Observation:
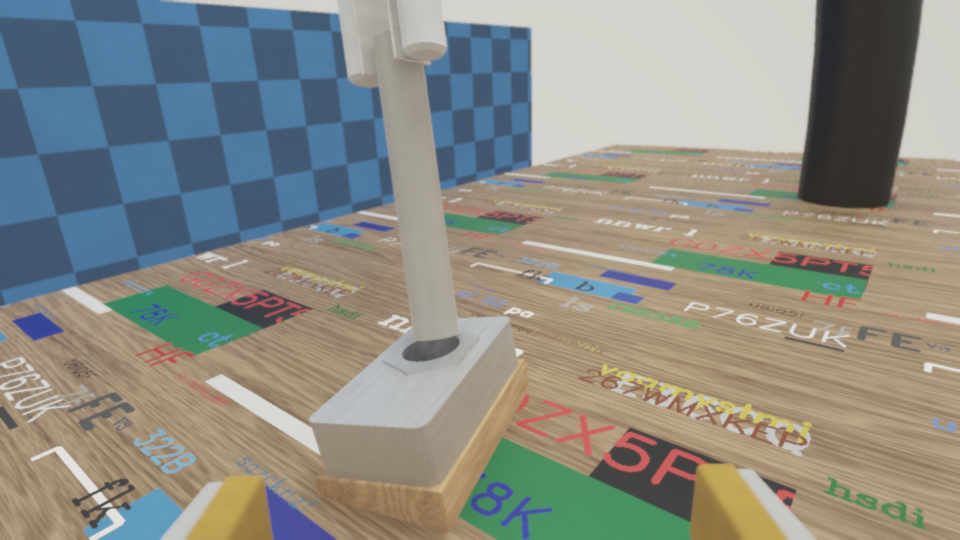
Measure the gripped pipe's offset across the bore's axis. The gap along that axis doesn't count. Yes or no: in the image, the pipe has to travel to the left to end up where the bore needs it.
Yes
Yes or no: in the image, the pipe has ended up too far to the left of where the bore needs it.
No
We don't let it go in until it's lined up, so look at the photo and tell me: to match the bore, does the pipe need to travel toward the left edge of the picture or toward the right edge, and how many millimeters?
Toward the left edge, 3.2 mm
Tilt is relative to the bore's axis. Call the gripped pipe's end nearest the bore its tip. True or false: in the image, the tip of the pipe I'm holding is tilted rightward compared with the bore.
False
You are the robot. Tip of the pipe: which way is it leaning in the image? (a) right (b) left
b
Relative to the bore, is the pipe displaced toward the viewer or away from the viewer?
Away from the viewer
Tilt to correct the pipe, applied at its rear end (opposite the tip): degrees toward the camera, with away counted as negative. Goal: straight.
12.6°
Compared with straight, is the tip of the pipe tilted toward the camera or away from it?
The tip is tilted 12.6° toward the camera.
